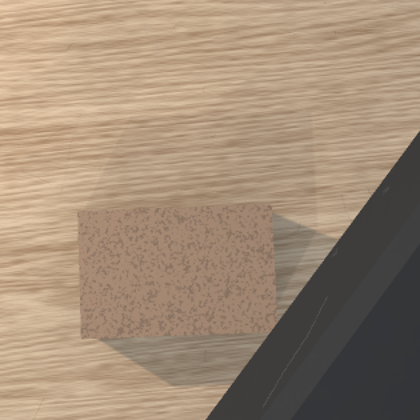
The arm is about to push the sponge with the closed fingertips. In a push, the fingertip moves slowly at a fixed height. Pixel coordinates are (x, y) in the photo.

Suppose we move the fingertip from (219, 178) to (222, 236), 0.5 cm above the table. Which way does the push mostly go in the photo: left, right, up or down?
down

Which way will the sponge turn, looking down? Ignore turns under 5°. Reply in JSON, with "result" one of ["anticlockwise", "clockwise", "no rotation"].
{"result": "clockwise"}
